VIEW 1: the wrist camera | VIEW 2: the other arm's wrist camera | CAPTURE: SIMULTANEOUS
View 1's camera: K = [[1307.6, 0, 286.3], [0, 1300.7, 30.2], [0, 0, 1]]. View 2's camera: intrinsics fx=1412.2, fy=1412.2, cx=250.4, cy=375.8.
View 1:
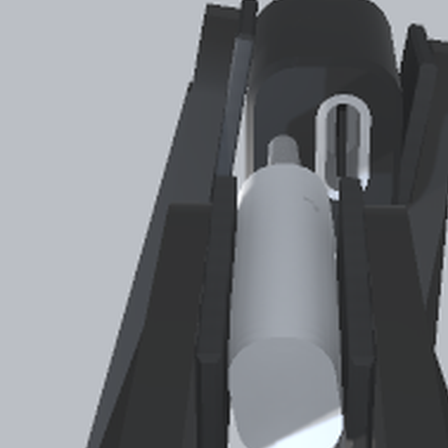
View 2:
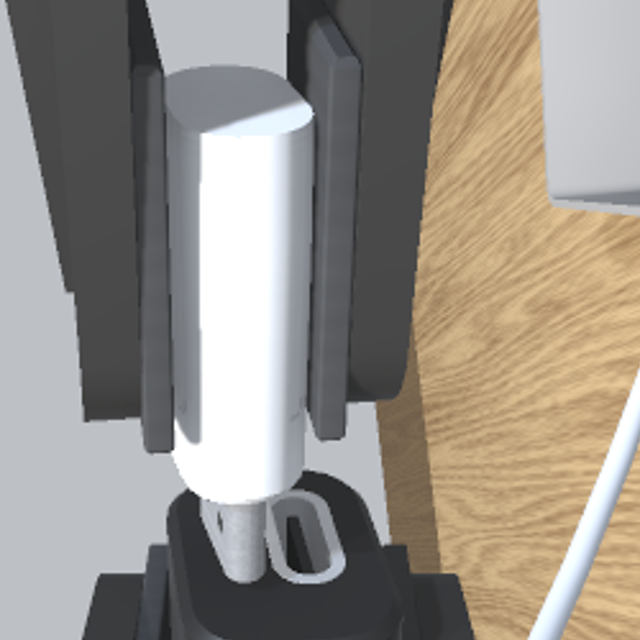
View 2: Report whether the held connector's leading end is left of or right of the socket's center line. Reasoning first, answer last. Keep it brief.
Leading end at [232, 544], socket at [301, 534]
Gap along the axis ≈ 1.2 mm
Pushed straight in, it lands at [232, 560]
Its miss has a component of 68.6 px left
Scale that way ≈ 15.39 px/mm
Offset = 68.6 / 15.39 = 4.5 mm
Answer: left
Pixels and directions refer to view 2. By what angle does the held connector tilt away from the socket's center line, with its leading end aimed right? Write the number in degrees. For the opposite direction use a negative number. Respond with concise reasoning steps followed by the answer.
Leading end at [232, 544]
20 mm back along its center line: [232, 263]
If it were straight, that would be at [229, 258]
The difference has a component of 3.5 px right
At about 17.67 px/mm, that's 3.5 / 17.67 = 0.2 mm
Its rear end leans asin(0.2 / 20) = 1° that way, so its leading end points left
Answer: -1
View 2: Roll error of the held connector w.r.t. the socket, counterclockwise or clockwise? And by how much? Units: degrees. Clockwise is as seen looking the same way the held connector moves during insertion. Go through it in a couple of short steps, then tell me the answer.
Across its leading end, its midline runs from [213, 547] to [250, 541]
Matched to the socket, that would run from [212, 546] to [251, 543]
So it's rolled about 8° counterclockwise
Answer: 8 degrees counterclockwise
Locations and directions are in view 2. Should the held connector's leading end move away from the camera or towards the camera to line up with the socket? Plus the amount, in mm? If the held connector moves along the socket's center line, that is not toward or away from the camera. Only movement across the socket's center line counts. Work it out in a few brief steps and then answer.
View 2: leading end at [232, 544], socket at [301, 534]
View 1: leading end at [287, 174], socket at [342, 148]
Let g be the gap along the axis, d the offset away from view 2's camera, and s the offset to the right in view 2
s ≈ -4.5 mm
In view 2 it looks -0.7 mm out along the axis: 0.81 g + 0.58 d + 0.02 s = -0.7
In view 1 it looks 2.1 mm out along the axis: 0.47 g - 0.86 d + 0.21 s = 2.1
Solving: g = 1.3 mm, d = -2.8 mm
Answer: 2.8 mm away
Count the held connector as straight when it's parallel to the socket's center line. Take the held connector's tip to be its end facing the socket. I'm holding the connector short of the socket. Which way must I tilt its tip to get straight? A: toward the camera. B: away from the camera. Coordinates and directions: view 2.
A
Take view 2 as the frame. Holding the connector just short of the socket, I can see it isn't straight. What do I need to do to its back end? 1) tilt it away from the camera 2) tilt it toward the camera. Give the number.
1
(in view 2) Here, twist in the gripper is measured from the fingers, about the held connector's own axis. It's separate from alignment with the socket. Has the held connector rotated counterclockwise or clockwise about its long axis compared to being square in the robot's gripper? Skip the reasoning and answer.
counterclockwise
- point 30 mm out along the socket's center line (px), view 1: [356, 356]
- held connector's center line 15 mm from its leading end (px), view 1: [286, 274]
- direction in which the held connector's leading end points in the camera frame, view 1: [0.00, -0.42, 0.91]
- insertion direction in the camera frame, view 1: [0.01, -0.38, 0.92]
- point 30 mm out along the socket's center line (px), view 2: [310, 93]
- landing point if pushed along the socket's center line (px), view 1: [287, 168]
